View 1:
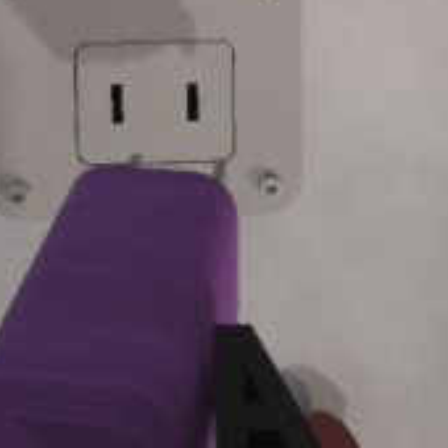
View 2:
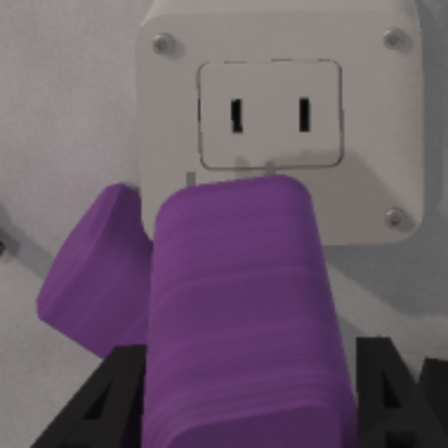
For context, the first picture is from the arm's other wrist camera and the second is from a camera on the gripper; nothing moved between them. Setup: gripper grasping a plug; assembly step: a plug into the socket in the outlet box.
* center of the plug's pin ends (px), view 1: [179, 176]
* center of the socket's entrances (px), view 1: [154, 102]
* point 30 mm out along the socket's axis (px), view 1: [143, 213]
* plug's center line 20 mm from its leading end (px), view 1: [148, 266]
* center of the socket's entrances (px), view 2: [270, 115]
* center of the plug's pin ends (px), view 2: [230, 183]
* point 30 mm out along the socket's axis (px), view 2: [253, 218]
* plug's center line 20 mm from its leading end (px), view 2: [237, 266]
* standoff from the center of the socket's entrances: 21.1 mm
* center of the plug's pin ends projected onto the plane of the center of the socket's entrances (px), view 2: [245, 115]
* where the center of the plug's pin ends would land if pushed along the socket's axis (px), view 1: [183, 103]

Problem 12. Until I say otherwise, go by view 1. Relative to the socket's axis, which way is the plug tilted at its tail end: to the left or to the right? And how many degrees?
10 degrees left

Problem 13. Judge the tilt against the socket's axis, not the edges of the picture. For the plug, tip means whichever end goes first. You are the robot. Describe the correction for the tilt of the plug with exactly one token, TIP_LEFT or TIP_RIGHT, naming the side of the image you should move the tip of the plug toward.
TIP_LEFT
